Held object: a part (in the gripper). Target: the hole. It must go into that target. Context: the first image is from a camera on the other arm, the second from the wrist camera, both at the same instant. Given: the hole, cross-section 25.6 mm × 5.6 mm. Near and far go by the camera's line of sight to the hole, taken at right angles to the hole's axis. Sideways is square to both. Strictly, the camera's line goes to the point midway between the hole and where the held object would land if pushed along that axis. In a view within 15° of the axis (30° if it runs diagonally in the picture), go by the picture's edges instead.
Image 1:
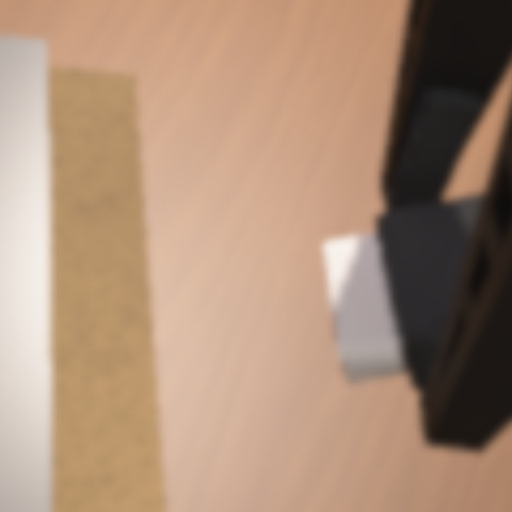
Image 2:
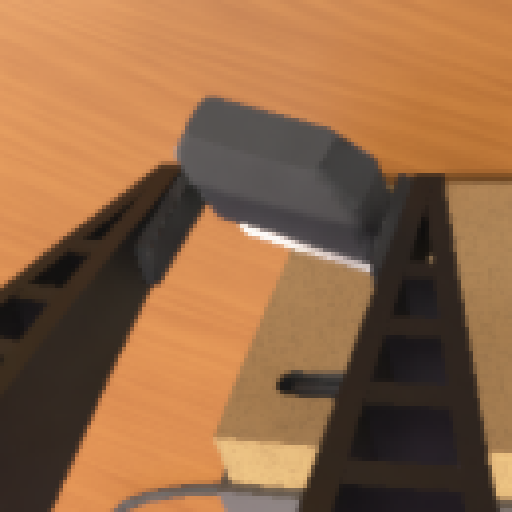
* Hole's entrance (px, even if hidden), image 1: (124, 272)
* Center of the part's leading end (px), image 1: (333, 310)
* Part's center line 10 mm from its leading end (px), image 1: (422, 293)
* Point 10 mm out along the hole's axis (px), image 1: (212, 281)
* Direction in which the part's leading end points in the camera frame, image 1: [-0.93, 0.23, 0.28]
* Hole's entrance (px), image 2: (355, 386)
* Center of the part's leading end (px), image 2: (317, 238)
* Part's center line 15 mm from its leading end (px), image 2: (285, 183)
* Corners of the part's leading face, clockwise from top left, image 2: (252, 200), (403, 245), (389, 278), (237, 230)
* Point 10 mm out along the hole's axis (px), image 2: (342, 339)
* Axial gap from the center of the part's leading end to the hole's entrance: 25 mm
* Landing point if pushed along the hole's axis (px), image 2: (349, 365)
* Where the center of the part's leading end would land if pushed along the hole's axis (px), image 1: (117, 287)
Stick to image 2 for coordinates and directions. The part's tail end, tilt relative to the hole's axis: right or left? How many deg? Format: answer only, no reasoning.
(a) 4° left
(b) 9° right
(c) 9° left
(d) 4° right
c
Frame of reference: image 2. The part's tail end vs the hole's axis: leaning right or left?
Left
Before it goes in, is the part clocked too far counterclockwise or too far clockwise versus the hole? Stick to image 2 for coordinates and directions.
clockwise
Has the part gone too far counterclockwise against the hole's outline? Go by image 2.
No
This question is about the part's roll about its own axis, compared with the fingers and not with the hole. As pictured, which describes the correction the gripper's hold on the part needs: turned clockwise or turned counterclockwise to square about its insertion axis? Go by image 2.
It needs to be turned counterclockwise.
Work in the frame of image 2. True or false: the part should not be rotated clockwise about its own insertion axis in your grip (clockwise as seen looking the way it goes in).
True
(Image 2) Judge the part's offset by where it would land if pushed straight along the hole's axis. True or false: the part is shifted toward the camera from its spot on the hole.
False
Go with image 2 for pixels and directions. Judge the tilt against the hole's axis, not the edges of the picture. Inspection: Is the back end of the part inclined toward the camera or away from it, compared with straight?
The back end is inclined 23° toward the camera.
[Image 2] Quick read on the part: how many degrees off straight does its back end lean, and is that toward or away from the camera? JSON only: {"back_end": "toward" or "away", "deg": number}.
{"back_end": "toward", "deg": 23}
